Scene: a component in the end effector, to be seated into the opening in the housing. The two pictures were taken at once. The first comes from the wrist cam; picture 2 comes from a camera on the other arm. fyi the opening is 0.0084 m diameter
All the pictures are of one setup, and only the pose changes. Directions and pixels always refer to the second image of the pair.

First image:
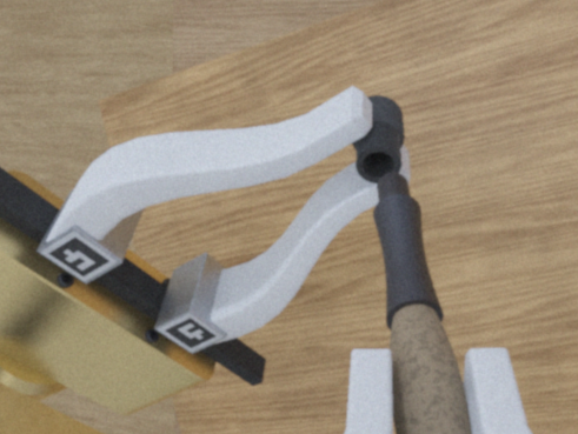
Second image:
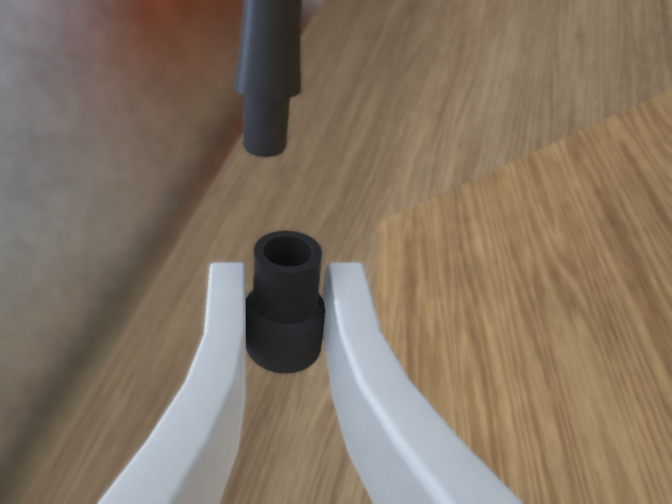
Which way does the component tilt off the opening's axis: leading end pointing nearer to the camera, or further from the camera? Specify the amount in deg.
nearer, 4°

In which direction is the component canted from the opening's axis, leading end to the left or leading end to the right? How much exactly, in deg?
left, 2°

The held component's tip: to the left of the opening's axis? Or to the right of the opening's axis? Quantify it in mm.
left, 5 mm

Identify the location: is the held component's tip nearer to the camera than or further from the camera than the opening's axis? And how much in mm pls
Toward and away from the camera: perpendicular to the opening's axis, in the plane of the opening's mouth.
further, 6 mm

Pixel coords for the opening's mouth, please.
(287, 250)

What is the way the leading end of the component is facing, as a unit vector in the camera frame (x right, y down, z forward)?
[-0.04, 0.88, 0.47]

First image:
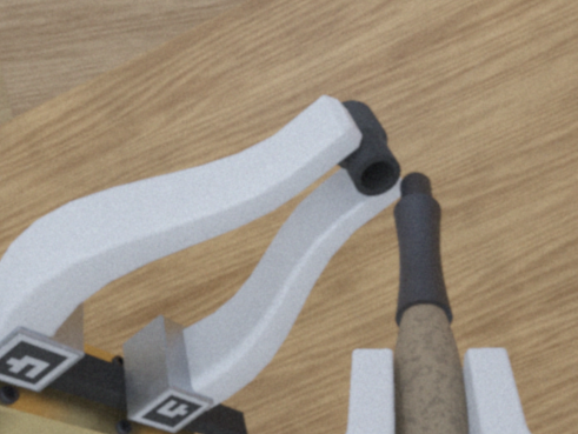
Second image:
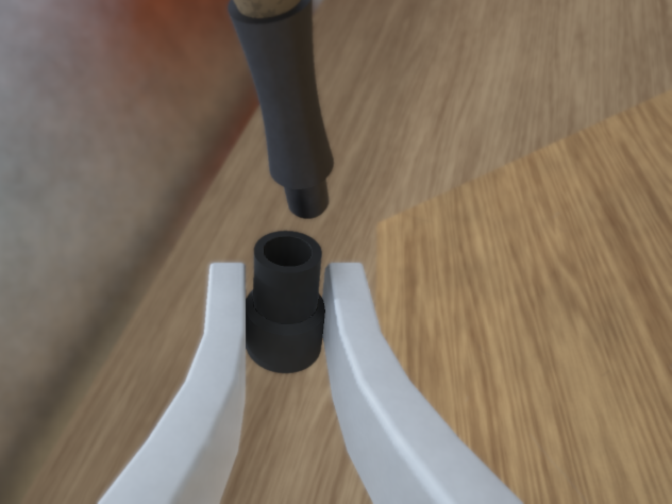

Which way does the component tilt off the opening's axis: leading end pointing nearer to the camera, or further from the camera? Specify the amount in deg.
further, 18°

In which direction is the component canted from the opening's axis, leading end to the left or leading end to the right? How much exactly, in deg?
right, 10°

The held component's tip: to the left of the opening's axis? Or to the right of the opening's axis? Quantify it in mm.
right, 3 mm

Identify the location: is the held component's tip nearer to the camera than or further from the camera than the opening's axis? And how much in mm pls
further, 7 mm

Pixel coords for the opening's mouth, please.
(287, 250)

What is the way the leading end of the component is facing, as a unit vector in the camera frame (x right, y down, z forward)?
[0.20, 0.65, 0.73]

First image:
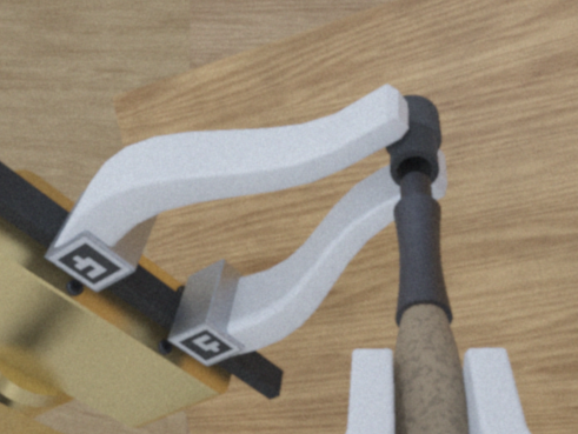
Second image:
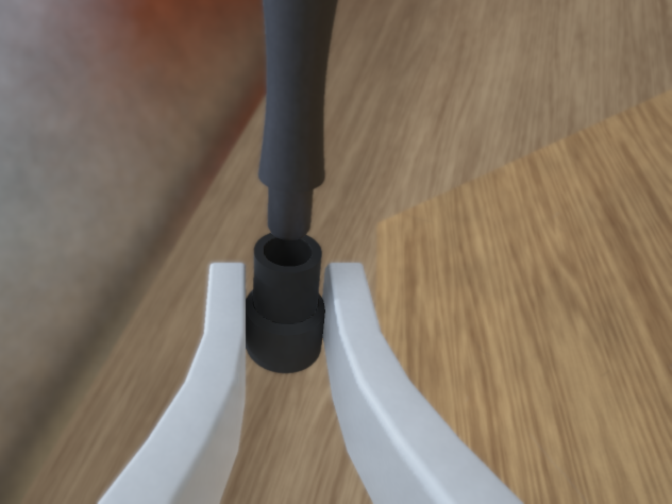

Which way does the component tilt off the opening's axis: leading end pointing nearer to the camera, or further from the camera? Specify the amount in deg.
0°

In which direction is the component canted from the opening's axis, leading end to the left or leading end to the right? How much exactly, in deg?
0°

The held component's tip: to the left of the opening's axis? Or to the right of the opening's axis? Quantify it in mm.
0 mm

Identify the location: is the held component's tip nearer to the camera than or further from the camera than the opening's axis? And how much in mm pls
0 mm

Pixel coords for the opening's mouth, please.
(287, 250)

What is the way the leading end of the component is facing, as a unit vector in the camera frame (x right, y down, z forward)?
[0.00, 0.86, 0.52]

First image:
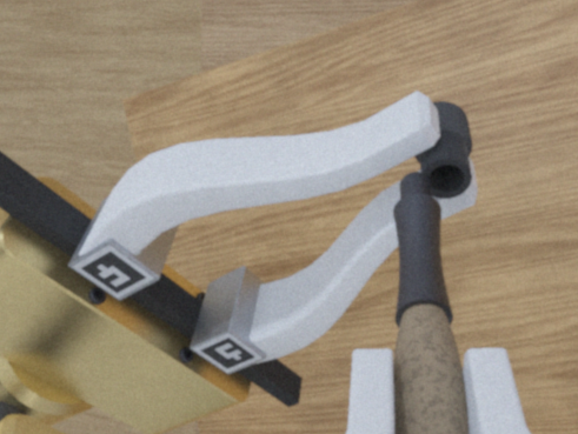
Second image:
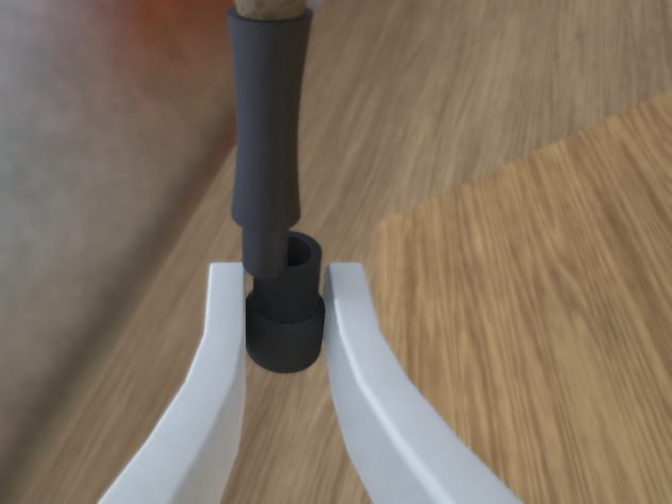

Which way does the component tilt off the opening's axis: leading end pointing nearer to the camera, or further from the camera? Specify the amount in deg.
0°

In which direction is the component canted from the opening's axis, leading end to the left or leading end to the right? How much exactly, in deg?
0°

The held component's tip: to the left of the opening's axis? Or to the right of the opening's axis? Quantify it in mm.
left, 4 mm

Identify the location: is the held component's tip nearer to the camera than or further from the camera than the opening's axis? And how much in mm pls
nearer, 6 mm

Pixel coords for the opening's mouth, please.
(287, 250)

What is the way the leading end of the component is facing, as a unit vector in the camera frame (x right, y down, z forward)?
[0.00, 0.86, 0.52]
